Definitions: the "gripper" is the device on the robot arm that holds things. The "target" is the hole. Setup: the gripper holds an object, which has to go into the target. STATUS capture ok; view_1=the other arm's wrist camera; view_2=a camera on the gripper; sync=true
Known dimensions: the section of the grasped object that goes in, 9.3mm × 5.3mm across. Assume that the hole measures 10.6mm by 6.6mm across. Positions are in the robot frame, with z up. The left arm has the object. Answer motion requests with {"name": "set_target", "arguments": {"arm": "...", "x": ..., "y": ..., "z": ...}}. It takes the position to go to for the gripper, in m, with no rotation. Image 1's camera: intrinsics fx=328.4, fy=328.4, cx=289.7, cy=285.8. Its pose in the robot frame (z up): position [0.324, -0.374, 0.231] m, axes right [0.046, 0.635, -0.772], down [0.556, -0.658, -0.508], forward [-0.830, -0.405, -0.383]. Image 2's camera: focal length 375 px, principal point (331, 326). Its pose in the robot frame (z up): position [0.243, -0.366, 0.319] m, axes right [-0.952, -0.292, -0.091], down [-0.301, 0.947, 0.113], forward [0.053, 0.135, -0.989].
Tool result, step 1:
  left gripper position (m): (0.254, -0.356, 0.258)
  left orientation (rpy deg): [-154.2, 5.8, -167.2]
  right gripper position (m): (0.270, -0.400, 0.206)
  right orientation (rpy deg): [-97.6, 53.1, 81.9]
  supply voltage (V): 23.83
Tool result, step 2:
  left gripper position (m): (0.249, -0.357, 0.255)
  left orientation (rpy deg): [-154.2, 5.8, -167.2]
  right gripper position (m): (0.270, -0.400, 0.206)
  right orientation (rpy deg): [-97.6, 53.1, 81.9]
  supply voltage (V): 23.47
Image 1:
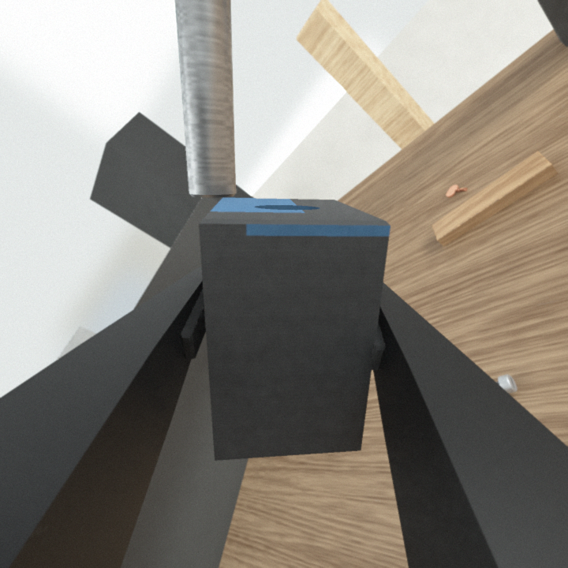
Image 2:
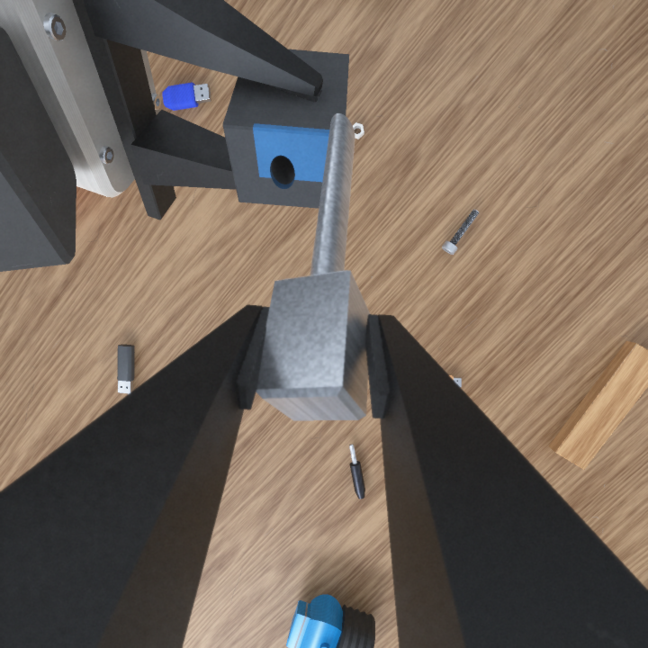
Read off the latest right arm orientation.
[-97.6, 53.1, 81.9]

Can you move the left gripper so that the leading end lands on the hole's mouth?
{"name": "set_target", "arguments": {"arm": "left", "x": 0.263, "y": -0.346, "z": 0.246}}
